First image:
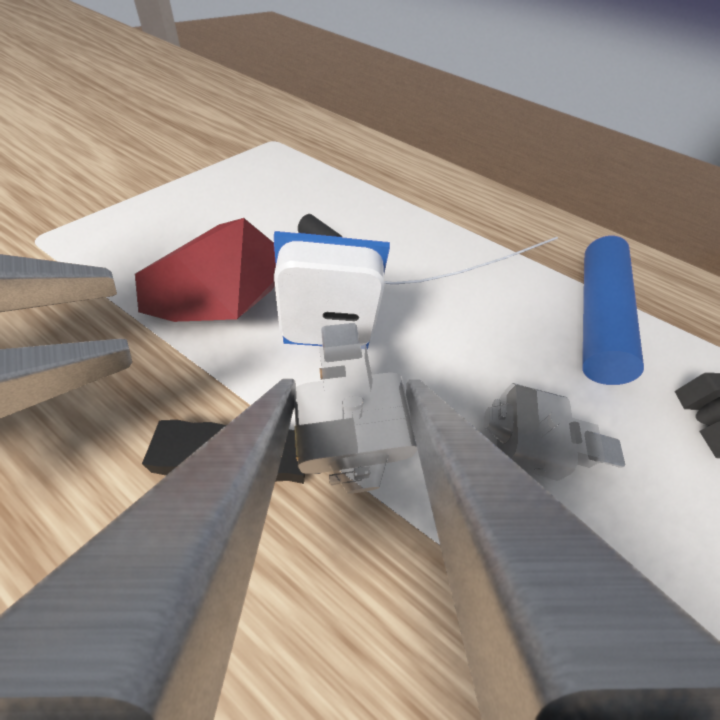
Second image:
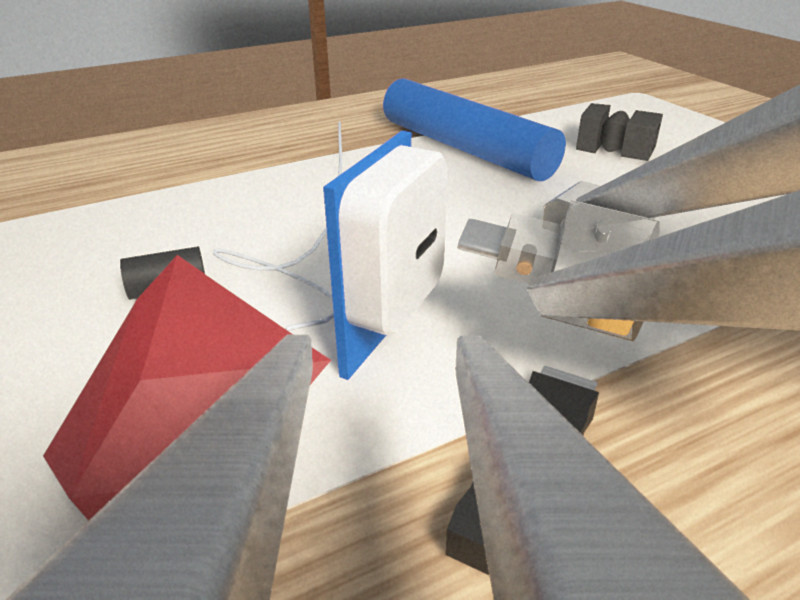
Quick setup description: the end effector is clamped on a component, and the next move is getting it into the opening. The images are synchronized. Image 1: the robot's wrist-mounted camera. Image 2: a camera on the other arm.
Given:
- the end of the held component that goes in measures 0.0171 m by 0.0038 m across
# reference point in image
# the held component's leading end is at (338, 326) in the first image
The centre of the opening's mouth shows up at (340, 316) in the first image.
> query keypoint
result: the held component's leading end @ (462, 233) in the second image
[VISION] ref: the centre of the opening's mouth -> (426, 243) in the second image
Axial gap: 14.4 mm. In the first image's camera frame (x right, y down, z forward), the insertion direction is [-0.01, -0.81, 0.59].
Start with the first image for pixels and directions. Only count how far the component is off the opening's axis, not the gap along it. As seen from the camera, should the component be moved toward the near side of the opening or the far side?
far
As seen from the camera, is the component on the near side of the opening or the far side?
near
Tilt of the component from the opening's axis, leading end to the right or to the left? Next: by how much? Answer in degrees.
Left, 8.9°
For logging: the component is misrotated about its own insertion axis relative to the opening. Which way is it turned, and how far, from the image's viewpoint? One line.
counterclockwise 5.3 degrees
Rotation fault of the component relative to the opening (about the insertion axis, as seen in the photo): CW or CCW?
CCW
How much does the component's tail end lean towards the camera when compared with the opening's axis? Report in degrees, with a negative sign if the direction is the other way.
-7.4
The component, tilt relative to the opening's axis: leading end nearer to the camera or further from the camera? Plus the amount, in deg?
Nearer, 7.4°
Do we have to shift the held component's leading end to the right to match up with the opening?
Yes
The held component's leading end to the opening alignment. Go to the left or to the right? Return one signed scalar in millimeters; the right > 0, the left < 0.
+1
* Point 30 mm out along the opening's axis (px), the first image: (339, 364)
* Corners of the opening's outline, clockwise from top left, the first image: (324, 312), (358, 315), (357, 320), (323, 318)
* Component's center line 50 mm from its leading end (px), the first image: (354, 429)
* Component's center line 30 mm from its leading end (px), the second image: (548, 254)
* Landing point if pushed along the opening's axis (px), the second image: (425, 224)
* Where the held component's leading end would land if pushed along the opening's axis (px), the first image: (339, 304)
